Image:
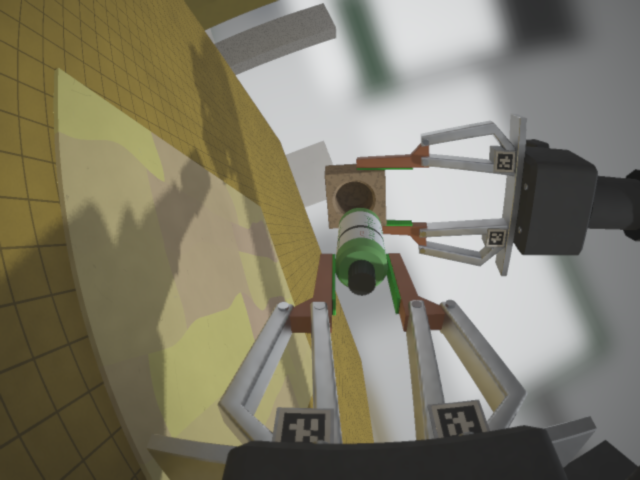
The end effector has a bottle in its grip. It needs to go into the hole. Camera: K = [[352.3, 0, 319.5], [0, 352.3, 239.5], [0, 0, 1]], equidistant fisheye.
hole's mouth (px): (354, 200)
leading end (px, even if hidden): (359, 226)
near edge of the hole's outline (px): (351, 182)
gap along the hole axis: 44.9 mm
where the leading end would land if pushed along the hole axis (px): (356, 201)
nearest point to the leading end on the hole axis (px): (357, 225)
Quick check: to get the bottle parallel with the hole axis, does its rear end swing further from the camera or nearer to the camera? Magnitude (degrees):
0°
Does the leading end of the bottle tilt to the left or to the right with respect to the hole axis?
right
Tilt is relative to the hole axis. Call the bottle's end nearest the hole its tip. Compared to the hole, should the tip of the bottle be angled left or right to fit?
Left.
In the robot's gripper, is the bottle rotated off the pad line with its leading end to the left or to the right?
right
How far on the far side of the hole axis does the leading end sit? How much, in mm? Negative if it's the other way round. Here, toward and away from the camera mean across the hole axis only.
1.1
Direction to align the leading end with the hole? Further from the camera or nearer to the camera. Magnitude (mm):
nearer, 1.1 mm
